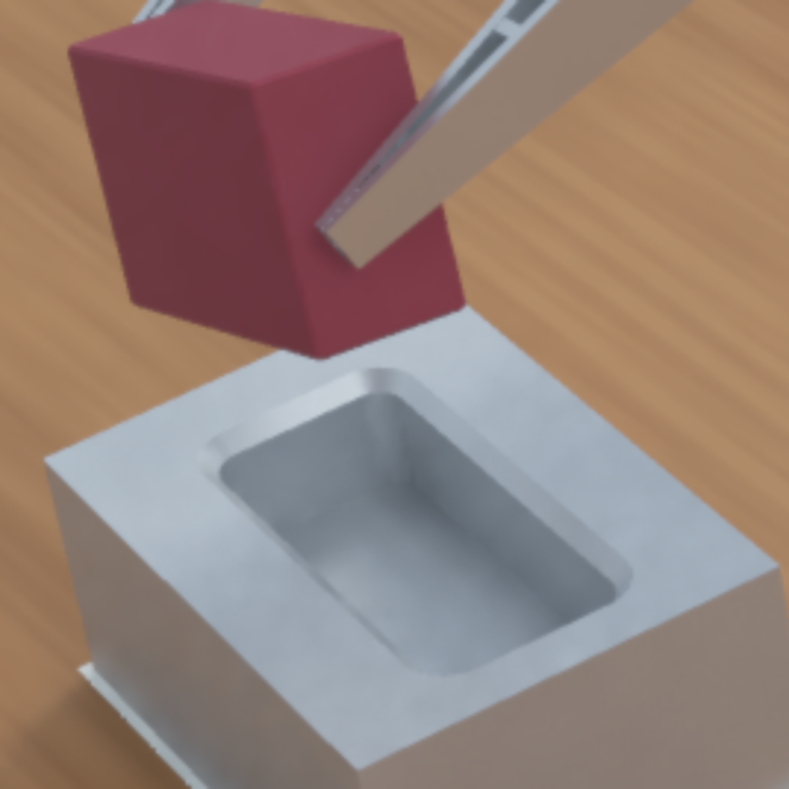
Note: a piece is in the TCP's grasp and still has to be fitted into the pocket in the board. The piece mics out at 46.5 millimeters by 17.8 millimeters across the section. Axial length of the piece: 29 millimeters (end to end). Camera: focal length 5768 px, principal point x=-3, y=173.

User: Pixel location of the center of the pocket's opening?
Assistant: x=409, y=515
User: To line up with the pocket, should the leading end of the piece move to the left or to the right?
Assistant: Right
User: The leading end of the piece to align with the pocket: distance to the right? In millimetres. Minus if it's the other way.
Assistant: 7.4
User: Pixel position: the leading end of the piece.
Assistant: x=294, y=307
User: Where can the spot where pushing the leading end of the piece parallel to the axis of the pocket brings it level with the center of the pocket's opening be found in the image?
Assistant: x=344, y=545
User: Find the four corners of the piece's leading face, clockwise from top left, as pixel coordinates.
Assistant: x=134, y=305, x=271, y=257, x=464, y=309, x=320, y=361
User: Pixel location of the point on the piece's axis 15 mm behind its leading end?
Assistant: x=261, y=171
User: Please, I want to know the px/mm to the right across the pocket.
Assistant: 9.3
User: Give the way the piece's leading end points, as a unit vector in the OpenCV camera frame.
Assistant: [0.24, 0.95, 0.21]
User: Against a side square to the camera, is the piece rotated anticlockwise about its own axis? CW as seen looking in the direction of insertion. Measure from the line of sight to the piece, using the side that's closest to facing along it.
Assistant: Yes
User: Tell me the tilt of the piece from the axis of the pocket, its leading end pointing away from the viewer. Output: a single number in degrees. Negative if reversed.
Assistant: -19
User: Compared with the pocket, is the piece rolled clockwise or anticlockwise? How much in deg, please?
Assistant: 1° anticlockwise
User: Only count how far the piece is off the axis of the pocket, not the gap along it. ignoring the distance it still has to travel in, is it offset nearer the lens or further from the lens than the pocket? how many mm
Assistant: nearer the lens, 3.1 mm
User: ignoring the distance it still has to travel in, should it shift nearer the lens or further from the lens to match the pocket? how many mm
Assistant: further from the lens, 3.1 mm
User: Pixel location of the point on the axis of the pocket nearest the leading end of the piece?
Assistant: x=361, y=277
